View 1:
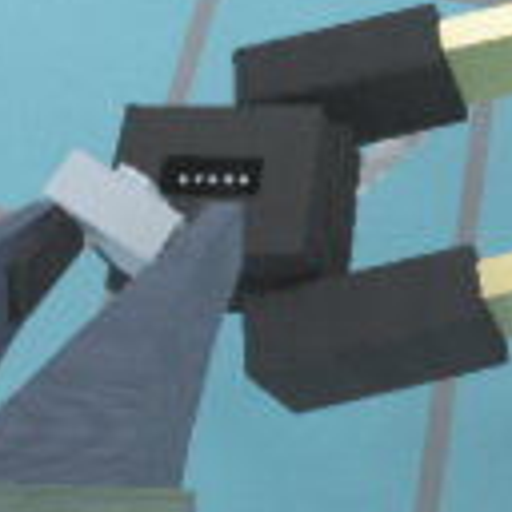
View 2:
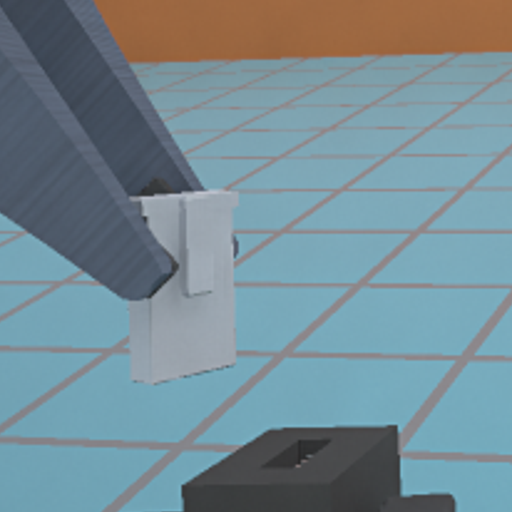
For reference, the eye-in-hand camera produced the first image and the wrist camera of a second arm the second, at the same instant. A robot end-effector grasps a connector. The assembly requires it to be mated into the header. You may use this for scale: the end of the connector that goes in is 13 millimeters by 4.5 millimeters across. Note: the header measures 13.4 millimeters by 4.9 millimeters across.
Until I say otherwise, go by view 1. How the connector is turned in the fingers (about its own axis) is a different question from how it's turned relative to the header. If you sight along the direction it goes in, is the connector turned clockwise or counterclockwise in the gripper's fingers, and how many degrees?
Clockwise, 27 degrees
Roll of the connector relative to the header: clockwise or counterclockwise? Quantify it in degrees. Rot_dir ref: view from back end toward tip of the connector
clockwise, 27°
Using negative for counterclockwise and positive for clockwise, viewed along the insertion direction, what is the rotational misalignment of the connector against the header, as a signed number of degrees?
+27°
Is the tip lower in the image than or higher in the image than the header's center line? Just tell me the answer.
lower
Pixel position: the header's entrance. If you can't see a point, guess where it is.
(210, 175)
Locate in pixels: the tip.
(168, 273)
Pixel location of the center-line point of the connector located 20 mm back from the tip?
(119, 213)
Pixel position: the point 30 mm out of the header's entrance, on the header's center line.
(143, 85)
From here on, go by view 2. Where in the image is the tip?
(185, 373)
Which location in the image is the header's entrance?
(297, 453)
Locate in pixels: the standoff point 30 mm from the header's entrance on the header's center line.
(285, 217)
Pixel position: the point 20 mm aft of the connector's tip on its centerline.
(180, 217)
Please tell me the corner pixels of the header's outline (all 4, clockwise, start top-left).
(258, 468), (298, 439), (334, 439), (296, 467)
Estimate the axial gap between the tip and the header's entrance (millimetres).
10.6 mm
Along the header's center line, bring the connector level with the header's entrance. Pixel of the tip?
(189, 456)
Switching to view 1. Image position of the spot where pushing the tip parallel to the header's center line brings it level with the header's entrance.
(192, 298)
